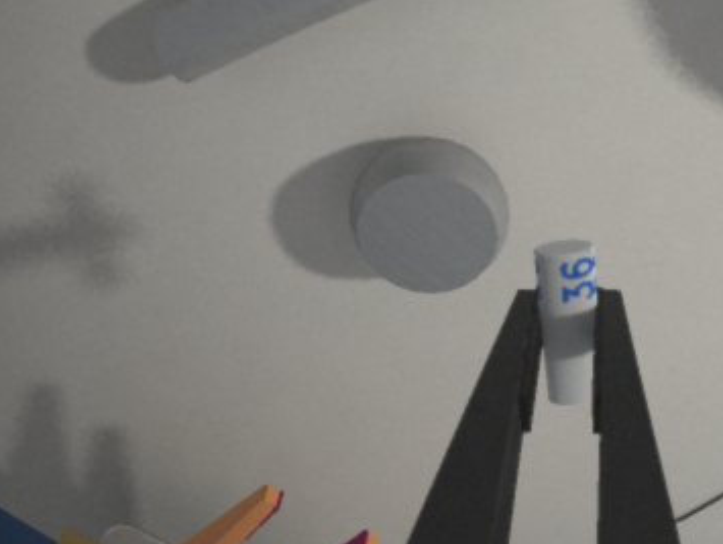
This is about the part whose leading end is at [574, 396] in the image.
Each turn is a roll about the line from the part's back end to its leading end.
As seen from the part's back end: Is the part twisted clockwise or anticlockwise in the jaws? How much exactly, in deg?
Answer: Anticlockwise, 10°
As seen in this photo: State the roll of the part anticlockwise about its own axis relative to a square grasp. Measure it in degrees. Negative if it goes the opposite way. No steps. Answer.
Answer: +10
